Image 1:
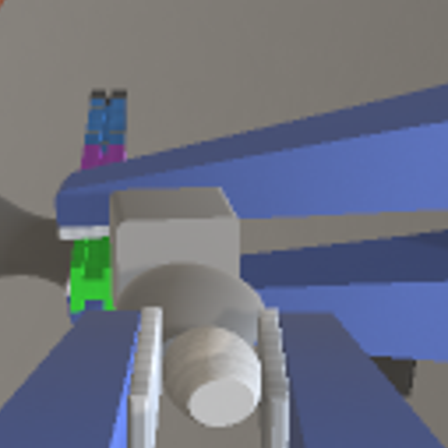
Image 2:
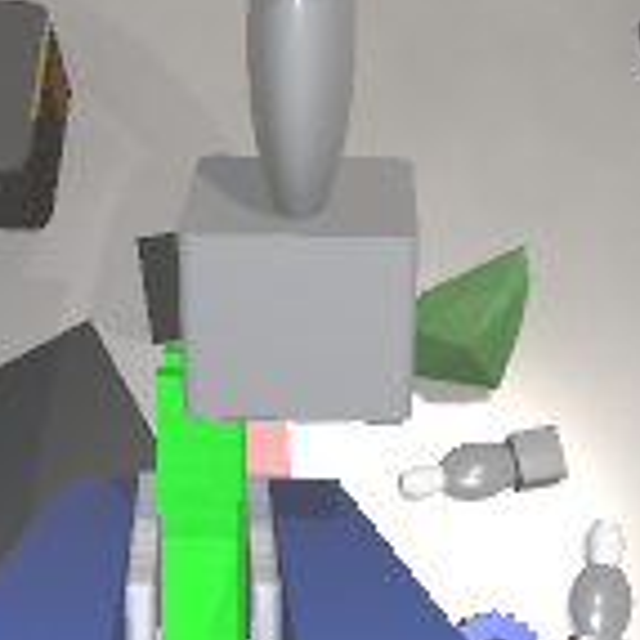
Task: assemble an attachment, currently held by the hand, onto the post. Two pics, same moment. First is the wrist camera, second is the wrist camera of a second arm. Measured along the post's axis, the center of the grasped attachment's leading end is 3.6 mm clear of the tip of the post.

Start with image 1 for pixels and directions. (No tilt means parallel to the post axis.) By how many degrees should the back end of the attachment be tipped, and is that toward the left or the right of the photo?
4.8°, toward the left.
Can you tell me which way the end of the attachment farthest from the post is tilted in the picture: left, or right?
Right
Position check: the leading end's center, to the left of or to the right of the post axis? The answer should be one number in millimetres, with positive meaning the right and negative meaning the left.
9.9
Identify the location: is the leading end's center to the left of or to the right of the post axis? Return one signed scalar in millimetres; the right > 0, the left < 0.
9.9
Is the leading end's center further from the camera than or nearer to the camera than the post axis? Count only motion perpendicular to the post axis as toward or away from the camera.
Nearer
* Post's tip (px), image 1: (93,289)
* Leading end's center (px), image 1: (166,241)
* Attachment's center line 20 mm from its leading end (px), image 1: (186,297)
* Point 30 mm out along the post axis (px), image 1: (85,387)
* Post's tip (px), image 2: (201,361)
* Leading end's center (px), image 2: (300,370)
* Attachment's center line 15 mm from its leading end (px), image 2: (301,170)
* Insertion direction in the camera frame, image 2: [0.01, 0.95, 0.31]
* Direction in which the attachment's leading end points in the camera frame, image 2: [0.02, 0.92, 0.38]
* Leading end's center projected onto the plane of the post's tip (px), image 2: (299,417)
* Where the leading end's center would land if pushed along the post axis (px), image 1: (165,233)
